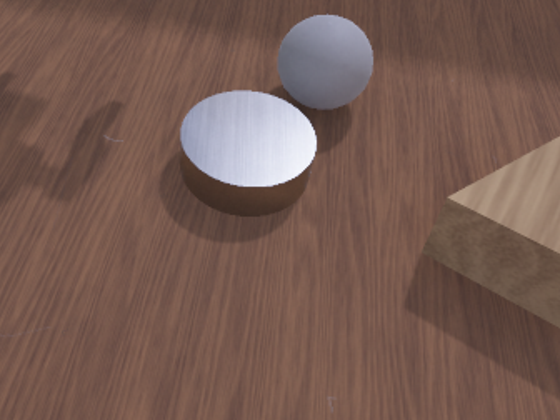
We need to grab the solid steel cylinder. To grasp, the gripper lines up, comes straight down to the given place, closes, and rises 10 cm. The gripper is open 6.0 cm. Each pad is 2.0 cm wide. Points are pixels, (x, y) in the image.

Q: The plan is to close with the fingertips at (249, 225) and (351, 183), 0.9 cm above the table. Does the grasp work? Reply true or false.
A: false
